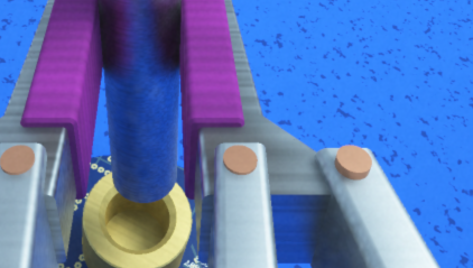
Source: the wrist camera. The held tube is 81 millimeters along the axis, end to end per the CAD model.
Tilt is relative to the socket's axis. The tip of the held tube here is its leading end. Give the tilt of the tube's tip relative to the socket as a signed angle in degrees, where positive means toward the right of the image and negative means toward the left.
+7.2°

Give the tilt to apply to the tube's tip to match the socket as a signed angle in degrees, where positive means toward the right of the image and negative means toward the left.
-7.2°

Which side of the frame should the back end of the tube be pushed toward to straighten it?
Right

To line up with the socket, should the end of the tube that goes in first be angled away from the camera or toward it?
away
